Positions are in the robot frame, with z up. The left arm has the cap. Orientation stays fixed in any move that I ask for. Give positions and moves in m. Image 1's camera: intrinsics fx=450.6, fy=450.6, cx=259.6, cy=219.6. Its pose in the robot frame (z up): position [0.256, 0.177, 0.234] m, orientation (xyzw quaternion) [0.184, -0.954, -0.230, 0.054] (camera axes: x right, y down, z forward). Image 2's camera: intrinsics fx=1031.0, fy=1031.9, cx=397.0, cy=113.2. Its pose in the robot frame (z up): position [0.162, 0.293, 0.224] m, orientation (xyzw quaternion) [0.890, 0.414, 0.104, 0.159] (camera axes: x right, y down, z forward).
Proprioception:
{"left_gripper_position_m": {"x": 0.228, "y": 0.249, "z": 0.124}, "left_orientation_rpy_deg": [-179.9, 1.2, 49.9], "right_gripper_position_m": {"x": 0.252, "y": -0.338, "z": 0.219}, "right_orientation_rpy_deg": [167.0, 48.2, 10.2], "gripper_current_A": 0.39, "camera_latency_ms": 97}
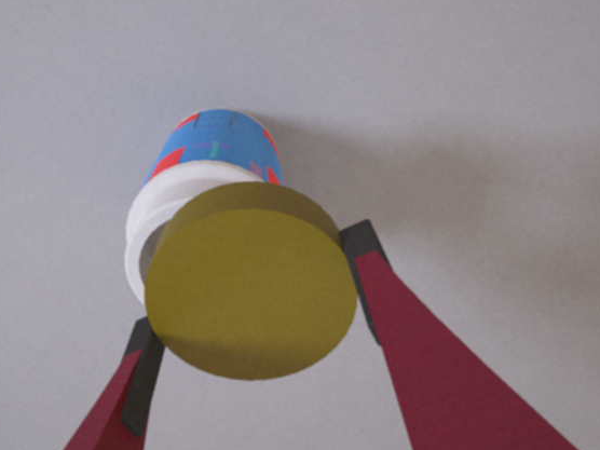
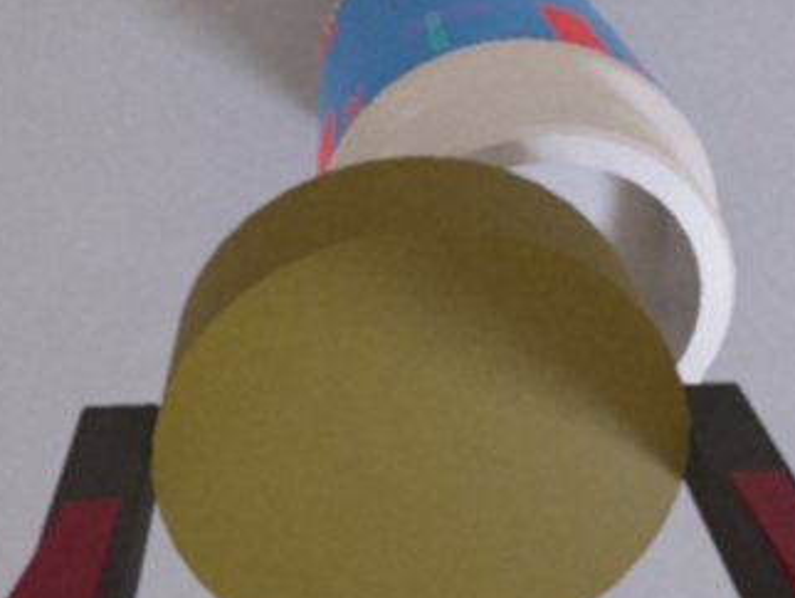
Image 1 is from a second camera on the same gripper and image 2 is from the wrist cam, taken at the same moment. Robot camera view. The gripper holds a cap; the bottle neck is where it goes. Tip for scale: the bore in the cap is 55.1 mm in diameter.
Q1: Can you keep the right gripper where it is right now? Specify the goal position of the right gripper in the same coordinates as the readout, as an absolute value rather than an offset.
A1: {"x": 0.252, "y": -0.338, "z": 0.219}

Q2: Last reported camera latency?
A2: 97 ms

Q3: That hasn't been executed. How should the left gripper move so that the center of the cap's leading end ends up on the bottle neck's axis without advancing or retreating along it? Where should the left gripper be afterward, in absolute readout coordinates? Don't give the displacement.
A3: {"x": 0.240, "y": 0.263, "z": 0.124}
